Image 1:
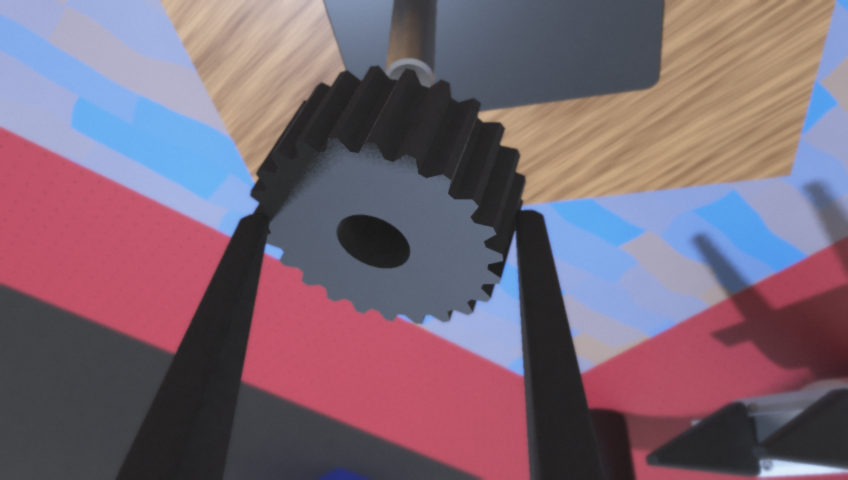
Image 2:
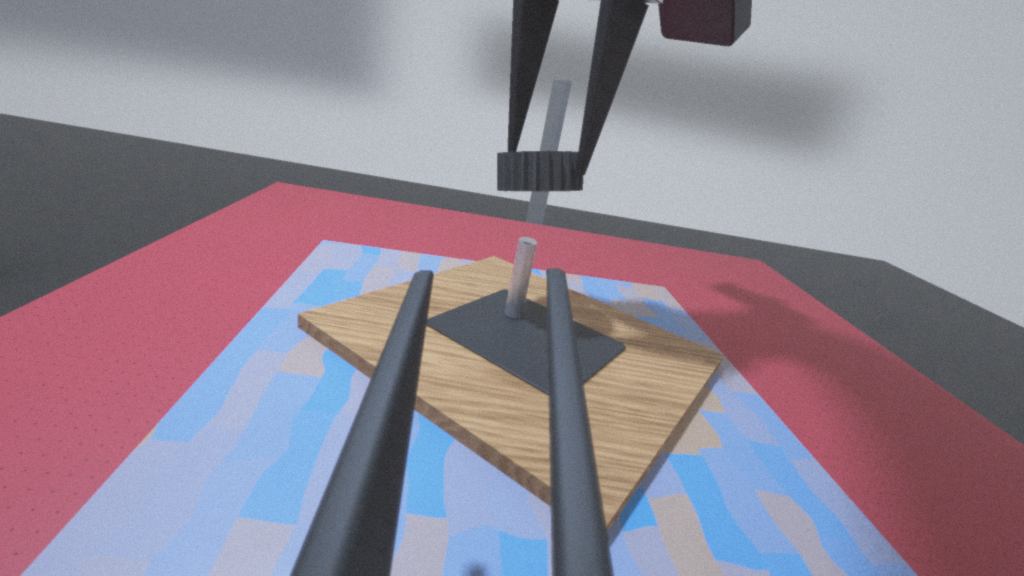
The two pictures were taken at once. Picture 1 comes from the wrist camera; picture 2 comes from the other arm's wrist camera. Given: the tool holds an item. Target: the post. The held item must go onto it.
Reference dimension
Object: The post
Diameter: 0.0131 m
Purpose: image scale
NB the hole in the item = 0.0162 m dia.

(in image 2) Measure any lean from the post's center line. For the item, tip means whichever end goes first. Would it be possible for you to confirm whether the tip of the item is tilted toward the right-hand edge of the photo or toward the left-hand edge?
It is tilted toward the right-hand edge.
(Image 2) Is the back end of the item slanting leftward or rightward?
It slants leftward.
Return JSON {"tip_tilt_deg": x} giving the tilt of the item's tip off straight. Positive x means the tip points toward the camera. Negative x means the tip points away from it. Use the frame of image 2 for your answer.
{"tip_tilt_deg": 9.9}
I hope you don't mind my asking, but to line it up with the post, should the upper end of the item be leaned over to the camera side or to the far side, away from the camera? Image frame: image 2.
Camera side
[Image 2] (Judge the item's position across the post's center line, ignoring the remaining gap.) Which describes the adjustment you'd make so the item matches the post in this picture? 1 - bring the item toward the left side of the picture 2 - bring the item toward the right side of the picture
1
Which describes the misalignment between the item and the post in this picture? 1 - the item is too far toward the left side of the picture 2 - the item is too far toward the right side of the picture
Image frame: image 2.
2
